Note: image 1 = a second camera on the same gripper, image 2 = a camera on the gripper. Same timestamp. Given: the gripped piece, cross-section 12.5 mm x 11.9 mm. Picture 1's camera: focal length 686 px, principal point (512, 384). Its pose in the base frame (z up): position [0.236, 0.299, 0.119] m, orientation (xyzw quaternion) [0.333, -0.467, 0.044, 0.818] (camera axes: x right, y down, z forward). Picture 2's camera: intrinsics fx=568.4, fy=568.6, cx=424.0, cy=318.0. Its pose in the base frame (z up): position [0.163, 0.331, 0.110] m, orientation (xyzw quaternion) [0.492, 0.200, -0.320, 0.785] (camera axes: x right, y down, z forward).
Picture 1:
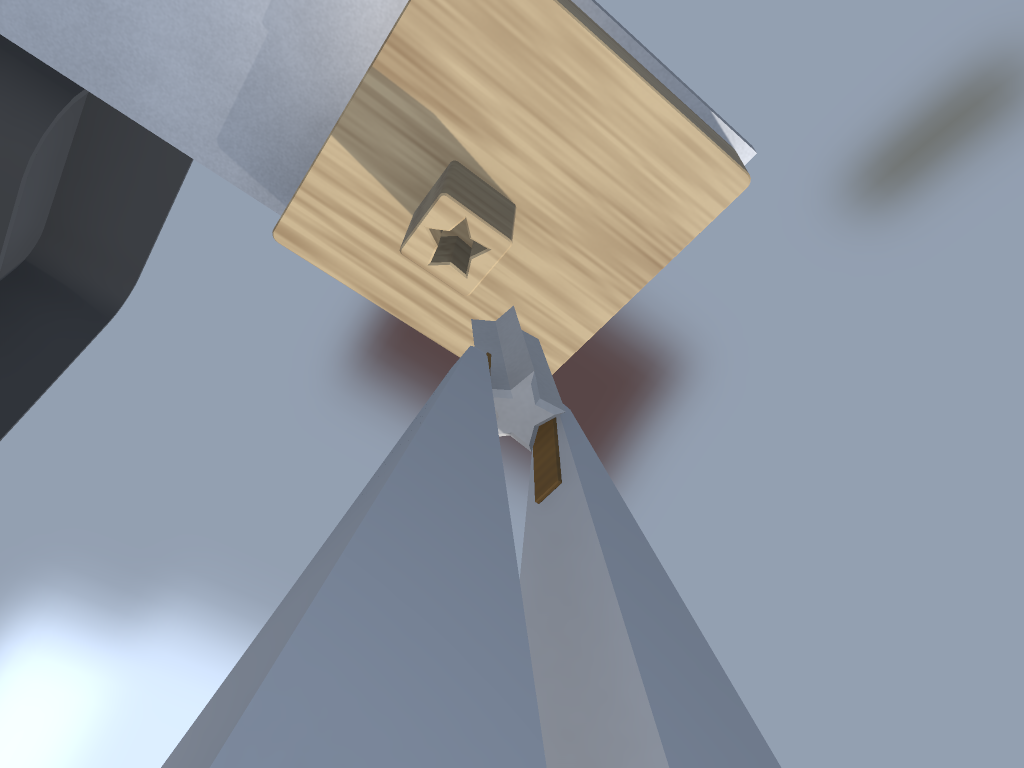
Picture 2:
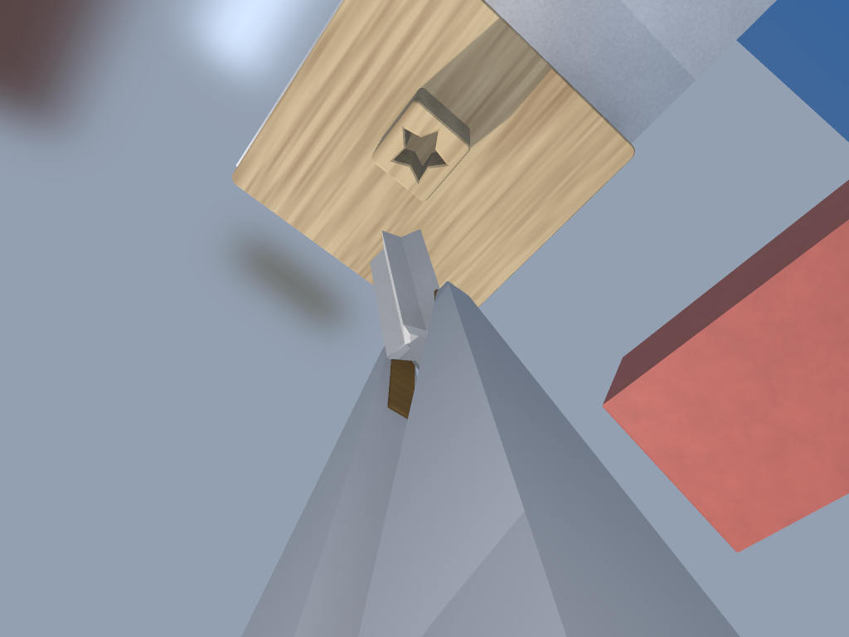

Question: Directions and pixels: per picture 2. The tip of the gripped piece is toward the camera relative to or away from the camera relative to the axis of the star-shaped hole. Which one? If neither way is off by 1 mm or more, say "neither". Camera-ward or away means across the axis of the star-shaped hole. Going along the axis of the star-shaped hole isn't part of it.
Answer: away

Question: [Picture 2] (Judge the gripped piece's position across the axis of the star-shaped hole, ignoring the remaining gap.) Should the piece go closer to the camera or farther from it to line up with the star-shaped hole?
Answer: Closer

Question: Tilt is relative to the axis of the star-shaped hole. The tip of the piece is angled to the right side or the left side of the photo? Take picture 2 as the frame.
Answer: It is angled to the left side.

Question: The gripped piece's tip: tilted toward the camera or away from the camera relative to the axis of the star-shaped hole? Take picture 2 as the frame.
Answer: toward

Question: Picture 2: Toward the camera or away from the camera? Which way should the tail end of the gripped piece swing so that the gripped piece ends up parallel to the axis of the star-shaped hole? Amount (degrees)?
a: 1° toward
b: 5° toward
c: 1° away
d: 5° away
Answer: b

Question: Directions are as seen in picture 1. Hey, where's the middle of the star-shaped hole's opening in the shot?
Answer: (455, 247)

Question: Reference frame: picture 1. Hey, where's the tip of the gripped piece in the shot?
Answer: (501, 338)

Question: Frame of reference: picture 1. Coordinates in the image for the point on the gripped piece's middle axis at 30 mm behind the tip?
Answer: (518, 413)

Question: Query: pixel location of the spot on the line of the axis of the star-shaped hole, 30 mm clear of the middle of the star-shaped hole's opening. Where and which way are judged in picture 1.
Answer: (434, 326)

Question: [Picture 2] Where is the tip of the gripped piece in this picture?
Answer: (399, 250)

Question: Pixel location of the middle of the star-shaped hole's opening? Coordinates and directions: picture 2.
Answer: (420, 153)

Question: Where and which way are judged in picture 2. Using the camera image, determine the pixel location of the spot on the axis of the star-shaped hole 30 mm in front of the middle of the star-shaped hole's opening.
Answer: (408, 194)

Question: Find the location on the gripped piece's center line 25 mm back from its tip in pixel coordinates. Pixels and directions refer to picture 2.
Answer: (420, 328)

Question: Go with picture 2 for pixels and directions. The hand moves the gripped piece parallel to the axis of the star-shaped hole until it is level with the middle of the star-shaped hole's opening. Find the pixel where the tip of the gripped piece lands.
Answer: (412, 200)

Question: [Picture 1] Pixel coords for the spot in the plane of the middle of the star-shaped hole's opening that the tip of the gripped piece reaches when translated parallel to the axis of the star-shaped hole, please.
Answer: (510, 256)
